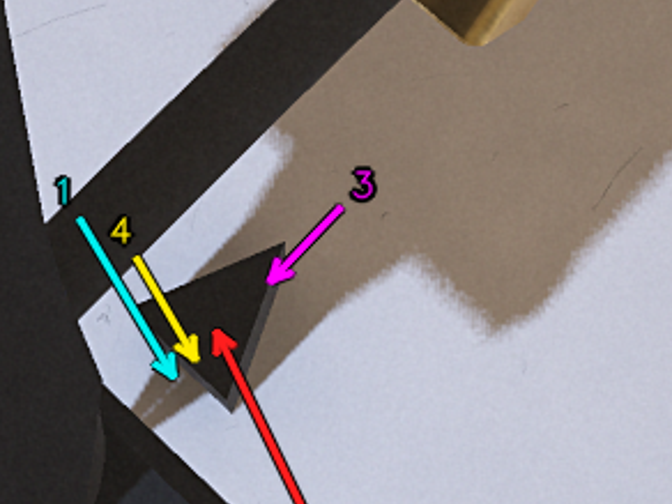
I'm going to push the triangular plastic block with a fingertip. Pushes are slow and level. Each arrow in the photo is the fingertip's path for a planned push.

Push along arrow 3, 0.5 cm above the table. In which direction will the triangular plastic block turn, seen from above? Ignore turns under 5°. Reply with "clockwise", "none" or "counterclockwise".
none
